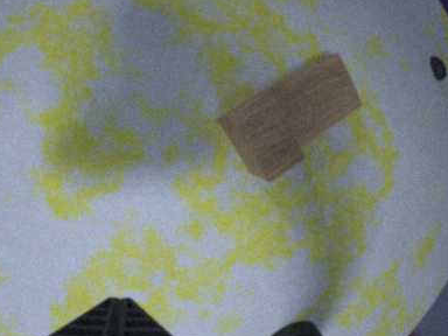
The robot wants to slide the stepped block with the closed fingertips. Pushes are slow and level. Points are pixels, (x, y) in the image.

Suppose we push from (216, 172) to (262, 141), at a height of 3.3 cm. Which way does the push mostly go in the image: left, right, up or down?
right

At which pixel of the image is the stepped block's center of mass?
(291, 114)

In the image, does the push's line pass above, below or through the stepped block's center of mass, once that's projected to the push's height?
Through it

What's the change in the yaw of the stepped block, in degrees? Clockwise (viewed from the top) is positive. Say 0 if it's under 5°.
0
